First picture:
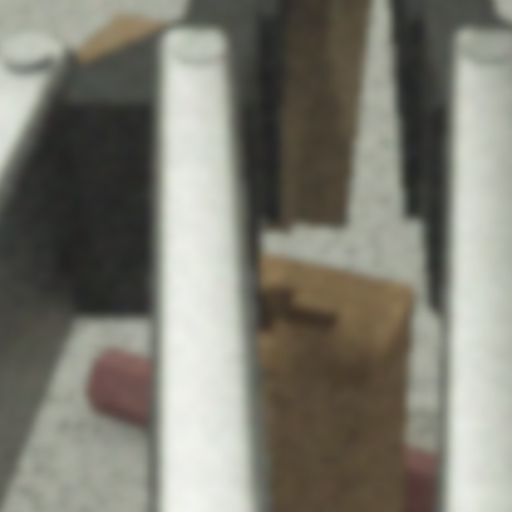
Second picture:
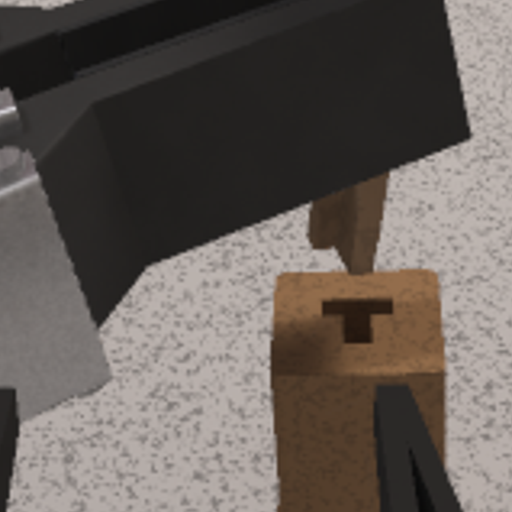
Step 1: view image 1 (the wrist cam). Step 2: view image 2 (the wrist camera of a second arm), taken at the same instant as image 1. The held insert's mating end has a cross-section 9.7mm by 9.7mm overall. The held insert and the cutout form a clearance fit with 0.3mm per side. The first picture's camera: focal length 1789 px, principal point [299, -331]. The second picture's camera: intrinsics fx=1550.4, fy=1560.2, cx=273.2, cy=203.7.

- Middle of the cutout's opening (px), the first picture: [294, 313]
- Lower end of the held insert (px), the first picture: [305, 223]
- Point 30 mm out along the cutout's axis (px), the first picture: [306, 72]
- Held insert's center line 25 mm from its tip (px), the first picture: [329, 10]
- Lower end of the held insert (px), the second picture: [349, 255]
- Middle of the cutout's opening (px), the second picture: [356, 320]
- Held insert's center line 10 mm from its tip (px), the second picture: [358, 195]
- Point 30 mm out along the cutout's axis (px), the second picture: [350, 138]
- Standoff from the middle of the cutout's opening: 12 mm
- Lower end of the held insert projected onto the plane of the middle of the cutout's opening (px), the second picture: [352, 324]
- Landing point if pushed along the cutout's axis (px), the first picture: [300, 317]

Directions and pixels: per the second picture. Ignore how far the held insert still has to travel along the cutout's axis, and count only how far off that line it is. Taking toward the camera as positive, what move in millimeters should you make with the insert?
-1 mm

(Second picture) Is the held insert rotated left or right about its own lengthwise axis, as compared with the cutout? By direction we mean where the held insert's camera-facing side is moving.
Right

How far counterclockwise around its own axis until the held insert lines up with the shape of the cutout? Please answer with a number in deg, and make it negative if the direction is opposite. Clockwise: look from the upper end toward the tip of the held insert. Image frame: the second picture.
-18

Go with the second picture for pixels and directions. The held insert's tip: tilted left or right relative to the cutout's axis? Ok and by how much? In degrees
Left, 8°

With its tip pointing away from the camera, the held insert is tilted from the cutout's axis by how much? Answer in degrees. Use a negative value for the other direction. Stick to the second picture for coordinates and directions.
1
